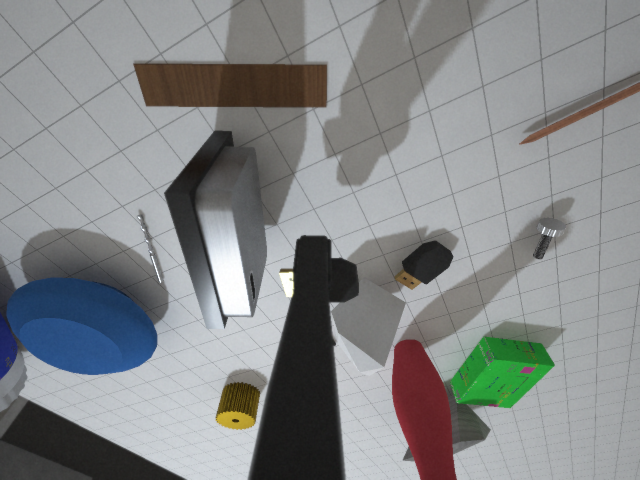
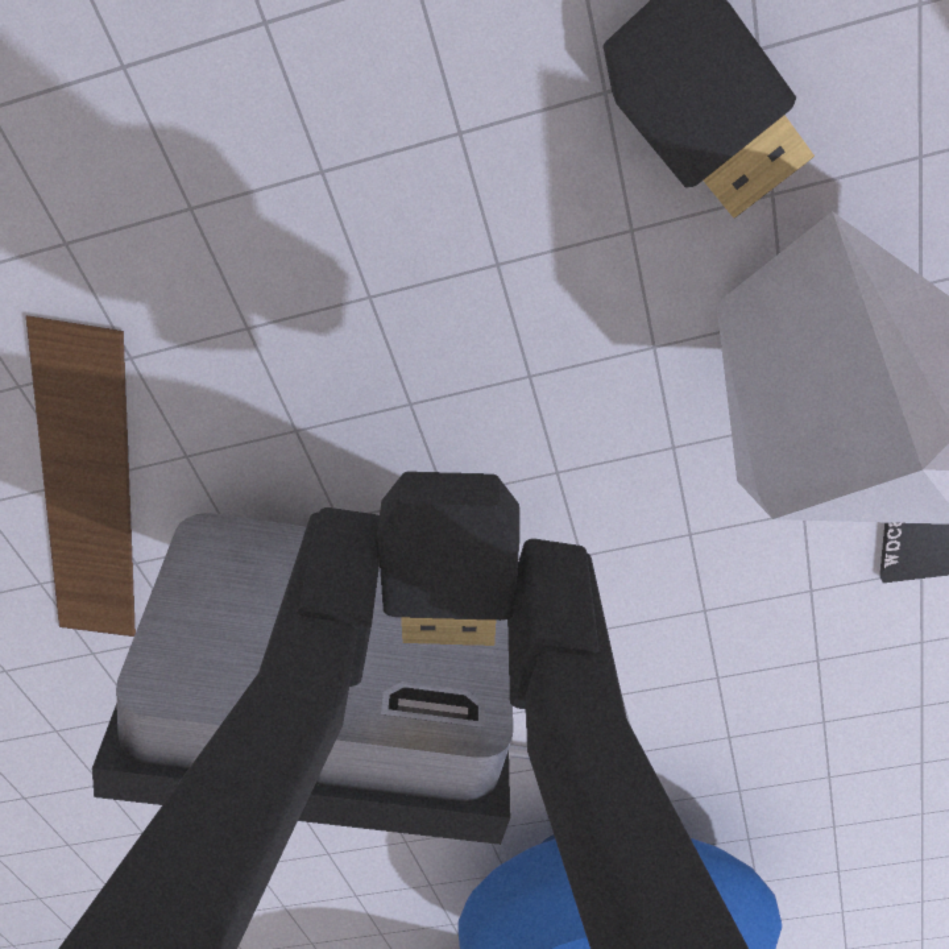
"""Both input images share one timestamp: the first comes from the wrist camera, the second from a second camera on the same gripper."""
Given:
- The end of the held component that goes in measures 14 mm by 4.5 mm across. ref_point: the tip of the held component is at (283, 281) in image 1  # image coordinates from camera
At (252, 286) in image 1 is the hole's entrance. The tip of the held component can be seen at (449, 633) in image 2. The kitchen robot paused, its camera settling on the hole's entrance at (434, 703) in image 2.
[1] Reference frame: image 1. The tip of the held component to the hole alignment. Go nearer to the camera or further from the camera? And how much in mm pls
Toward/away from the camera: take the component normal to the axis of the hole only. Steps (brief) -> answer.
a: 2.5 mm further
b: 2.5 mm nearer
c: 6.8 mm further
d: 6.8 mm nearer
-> Image 1: tip at (283, 281), hole at (252, 286)
Image 2: tip at (449, 633), hole at (434, 703)
Let g be the gap along the axis, d the offset away from image 1's camera, and s the offset downward in image 1
s ≈ -2.2 mm
In image 1 it looks 13.1 mm out along the axis: 0.98 g + 0.2 d = 13.1
In image 2 it looks -0.4 mm across the axis (right is positive): 0.57 d + 0.82 s = -0.4
Solving: g = 12.9 mm, d = 2.5 mm
Answer: b
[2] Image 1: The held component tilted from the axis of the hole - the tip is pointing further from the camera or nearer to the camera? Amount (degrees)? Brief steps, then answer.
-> If it were straight, the held component would be seen about 83° from end-on
It's seen about 71° from end-on
Its tail end leans 83 - 71 = 12° nearer to the camera, so its tip points further from the camera
Answer: further, 12°
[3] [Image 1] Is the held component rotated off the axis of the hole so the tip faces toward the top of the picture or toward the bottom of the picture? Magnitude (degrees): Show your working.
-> Tip at (283, 281)
30 mm back along its center line: (352, 280)
If it were straight, that would be at (353, 282)
The difference has a component of 2.1 px toward the top of the picture
At about 2.37 px/mm, that's 2.1 / 2.37 = 0.9 mm
Its tail end leans asin(0.9 / 30) = 2° that way, so its tip points toward the bottom of the picture
Answer: down, 2°
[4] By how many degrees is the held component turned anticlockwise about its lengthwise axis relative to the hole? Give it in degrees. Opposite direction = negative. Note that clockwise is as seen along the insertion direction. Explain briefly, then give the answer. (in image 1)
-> Across its tip, its midline runs from (280, 269) to (287, 292)
Matched to the hole, that would run from (280, 269) to (287, 292)
So it's rolled about 0°
Answer: 0
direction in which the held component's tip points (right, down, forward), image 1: [-0.98, 0.04, 0.20]
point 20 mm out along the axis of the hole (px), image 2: (456, 616)
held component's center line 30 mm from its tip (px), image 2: (449, 498)
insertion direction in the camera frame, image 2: [-0.19, 0.78, 0.60]
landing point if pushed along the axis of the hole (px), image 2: (435, 687)
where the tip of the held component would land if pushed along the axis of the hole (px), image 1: (254, 281)
